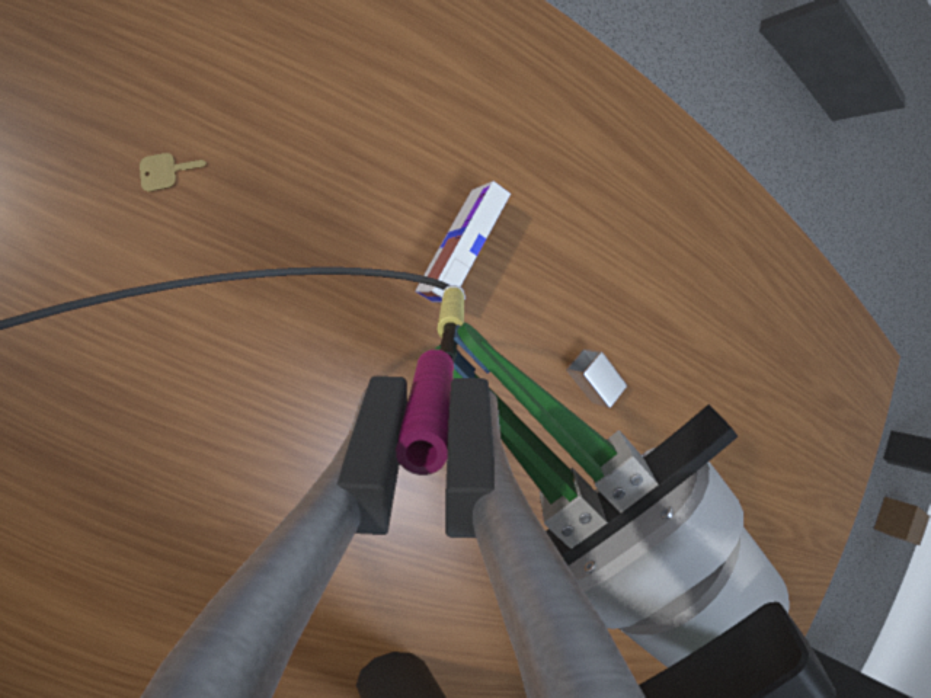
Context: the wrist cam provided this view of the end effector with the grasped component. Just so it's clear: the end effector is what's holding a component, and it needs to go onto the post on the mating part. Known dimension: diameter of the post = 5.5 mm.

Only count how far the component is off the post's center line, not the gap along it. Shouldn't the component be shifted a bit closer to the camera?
No

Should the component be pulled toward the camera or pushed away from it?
pushed

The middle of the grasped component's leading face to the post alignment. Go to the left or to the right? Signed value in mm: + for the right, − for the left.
3.3

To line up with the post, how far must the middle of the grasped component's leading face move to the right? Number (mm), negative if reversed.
3.3
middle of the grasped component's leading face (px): (435,366)
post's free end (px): (448,358)
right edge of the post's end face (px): (455,359)
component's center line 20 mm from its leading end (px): (430,397)
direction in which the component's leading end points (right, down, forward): [0.00, -0.33, 0.94]
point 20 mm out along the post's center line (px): (445,385)
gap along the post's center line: 15.4 mm
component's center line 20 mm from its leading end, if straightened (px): (430,397)
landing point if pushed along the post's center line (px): (438,347)
